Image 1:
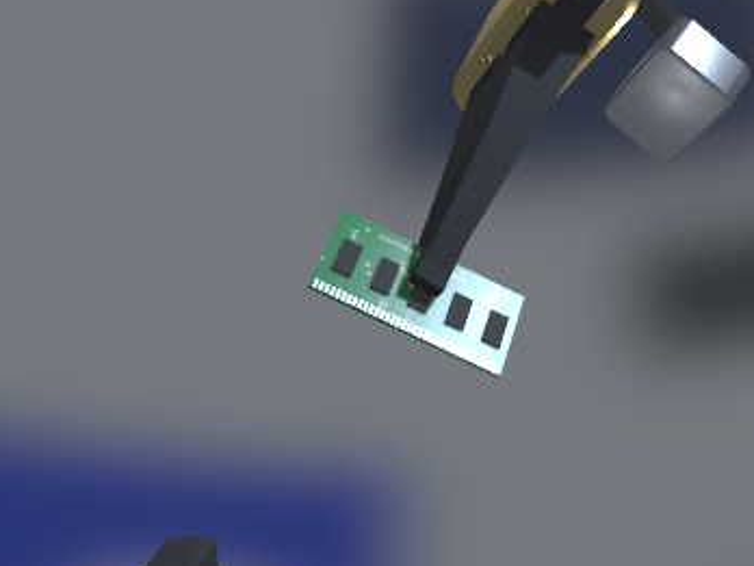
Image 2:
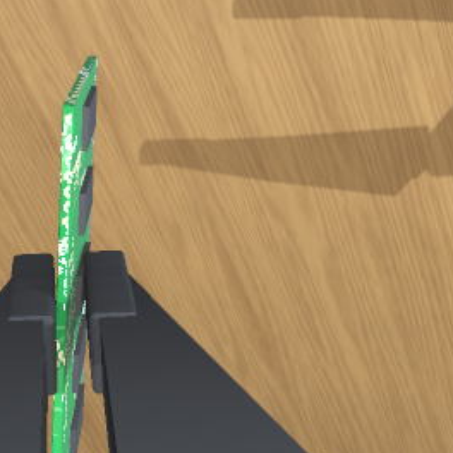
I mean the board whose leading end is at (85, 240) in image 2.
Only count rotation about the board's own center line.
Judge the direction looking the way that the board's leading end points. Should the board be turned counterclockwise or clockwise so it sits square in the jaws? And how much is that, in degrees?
counterclockwise, 5°

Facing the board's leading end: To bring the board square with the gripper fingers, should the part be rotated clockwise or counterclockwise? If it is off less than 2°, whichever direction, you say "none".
clockwise
